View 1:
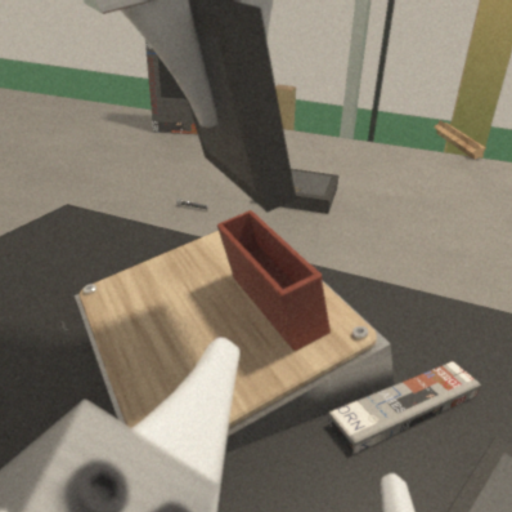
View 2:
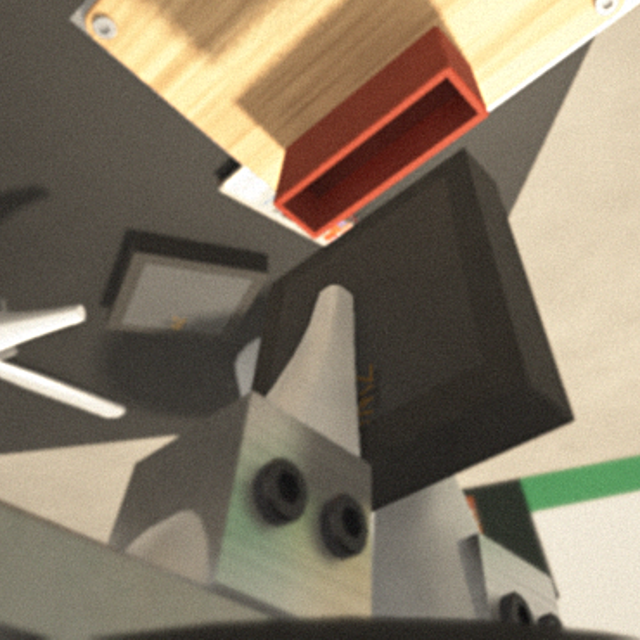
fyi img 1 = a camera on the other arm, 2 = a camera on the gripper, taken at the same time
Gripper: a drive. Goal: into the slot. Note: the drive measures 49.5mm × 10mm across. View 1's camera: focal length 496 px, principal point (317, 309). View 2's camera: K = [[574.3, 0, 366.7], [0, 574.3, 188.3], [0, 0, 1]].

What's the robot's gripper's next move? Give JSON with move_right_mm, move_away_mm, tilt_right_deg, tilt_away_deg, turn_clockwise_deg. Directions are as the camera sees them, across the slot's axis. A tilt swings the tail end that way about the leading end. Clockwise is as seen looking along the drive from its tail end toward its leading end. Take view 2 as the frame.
{"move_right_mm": 0.0, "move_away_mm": 0.0, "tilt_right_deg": 0, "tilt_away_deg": 0, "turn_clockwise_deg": 0}
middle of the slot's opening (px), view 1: (264, 247)
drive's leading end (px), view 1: (246, 177)
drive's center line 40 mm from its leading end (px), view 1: (212, 41)
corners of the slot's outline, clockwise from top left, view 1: (221, 224), (249, 212), (314, 274), (282, 289)
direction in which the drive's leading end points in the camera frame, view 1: [0.14, 0.73, 0.67]
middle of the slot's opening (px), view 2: (375, 161)
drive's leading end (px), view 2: (376, 234)
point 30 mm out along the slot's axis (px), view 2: (376, 243)
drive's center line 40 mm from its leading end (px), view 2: (380, 415)
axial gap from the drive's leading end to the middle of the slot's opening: 27.3 mm
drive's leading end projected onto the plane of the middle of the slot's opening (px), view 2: (375, 161)
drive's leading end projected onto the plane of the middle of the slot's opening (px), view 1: (264, 247)
